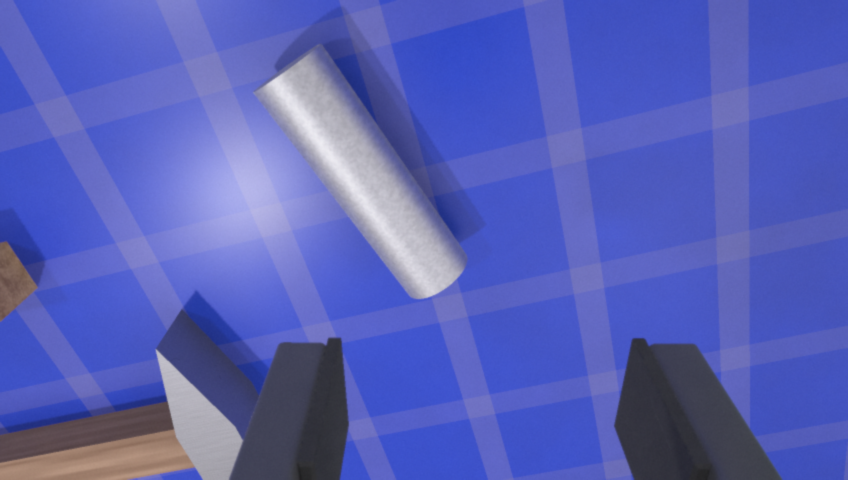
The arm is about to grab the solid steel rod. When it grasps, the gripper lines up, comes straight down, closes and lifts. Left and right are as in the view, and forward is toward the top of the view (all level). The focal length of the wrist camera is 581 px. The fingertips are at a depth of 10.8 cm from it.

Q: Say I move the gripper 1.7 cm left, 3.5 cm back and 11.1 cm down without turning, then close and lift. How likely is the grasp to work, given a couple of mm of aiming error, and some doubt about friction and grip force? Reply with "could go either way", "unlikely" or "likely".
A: could go either way
